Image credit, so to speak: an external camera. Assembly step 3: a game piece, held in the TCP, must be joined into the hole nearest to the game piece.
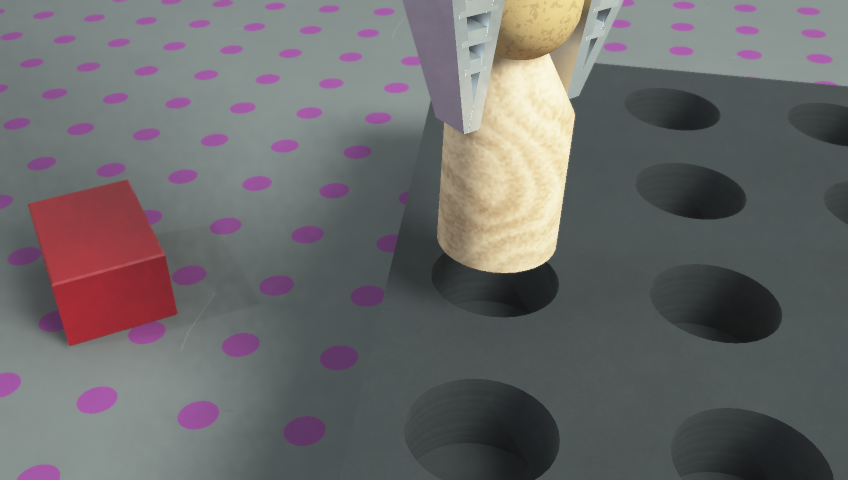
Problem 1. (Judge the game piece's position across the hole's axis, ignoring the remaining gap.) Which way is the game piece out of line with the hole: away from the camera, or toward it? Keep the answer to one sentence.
It is out of line toward the camera.
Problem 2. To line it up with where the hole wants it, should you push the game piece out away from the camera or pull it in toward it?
Push out
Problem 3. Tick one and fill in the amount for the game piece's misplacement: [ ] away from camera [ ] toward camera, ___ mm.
Toward camera, 6 mm
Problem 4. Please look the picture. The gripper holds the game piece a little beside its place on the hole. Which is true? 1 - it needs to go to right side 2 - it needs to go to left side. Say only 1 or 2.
1
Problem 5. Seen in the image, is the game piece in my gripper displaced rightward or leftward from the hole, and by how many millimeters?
Leftward, 1 mm
